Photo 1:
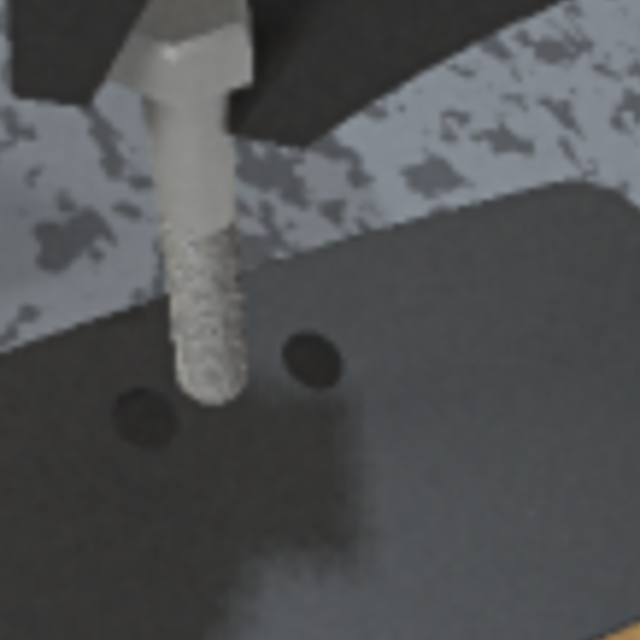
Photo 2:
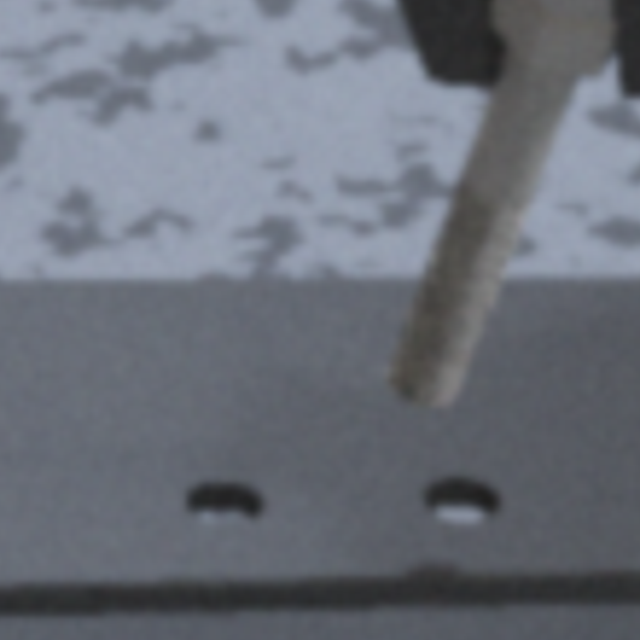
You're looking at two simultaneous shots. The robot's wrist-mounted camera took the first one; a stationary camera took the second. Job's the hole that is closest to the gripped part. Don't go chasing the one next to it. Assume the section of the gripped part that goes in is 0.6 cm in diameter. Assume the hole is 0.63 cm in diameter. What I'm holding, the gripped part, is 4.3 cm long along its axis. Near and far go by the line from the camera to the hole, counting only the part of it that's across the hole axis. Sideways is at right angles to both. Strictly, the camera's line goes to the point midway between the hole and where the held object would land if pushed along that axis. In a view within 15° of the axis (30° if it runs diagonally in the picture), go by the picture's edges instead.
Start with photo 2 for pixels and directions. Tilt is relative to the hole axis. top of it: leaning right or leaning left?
right
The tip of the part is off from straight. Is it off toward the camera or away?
away
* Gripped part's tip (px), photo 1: (211, 376)
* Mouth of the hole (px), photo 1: (146, 418)
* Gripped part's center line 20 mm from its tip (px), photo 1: (199, 228)
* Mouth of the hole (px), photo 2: (461, 498)
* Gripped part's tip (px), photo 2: (421, 383)
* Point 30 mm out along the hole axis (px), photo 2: (488, 165)
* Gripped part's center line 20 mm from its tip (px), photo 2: (490, 202)
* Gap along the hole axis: 10 mm
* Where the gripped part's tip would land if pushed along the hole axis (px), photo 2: (413, 489)
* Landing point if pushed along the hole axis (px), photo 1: (187, 419)
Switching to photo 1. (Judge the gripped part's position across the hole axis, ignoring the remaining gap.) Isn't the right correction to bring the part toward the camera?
Yes
